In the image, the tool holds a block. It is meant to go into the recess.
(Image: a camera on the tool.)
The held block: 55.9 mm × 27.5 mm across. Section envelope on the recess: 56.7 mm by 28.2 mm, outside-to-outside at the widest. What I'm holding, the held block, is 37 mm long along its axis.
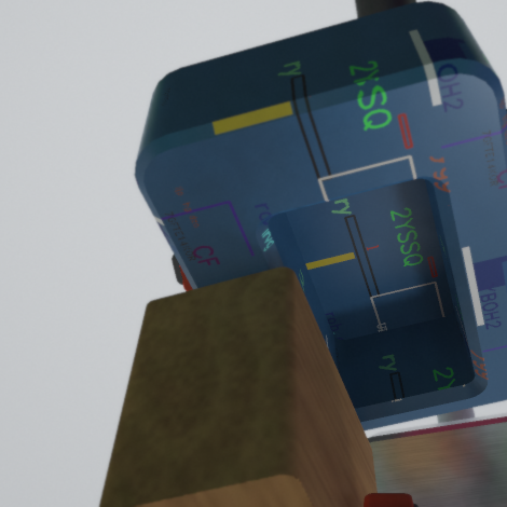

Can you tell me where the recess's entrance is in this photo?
[383, 317]
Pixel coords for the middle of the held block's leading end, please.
[268, 385]
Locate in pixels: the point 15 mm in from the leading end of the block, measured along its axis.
[267, 459]
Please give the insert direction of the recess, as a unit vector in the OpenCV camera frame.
[-0.06, -0.55, 0.84]
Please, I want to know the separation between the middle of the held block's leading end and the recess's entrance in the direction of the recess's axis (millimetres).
2.0
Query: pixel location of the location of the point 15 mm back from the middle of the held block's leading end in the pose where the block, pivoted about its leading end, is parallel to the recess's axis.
[270, 461]
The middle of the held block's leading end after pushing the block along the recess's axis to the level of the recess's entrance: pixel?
[268, 376]
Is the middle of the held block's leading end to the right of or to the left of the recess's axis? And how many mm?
22.7 mm left
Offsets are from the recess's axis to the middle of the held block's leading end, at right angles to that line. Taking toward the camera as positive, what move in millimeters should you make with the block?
13.7 mm
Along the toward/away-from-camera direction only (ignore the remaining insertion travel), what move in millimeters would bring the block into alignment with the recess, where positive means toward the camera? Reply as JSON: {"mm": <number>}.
{"mm": 13.7}
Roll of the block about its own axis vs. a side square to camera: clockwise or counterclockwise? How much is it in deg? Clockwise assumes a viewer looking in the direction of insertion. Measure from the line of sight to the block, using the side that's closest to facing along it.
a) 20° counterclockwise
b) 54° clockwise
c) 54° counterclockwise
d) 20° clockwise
a
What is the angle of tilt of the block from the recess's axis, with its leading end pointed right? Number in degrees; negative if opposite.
2
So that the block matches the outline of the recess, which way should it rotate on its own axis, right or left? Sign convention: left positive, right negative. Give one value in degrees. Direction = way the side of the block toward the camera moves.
-2
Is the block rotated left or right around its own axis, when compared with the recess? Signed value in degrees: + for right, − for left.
-2
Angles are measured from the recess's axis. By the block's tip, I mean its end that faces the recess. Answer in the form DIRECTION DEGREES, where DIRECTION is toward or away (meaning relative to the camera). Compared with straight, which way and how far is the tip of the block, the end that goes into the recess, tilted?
away 3
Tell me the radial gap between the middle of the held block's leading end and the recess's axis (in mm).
26.6
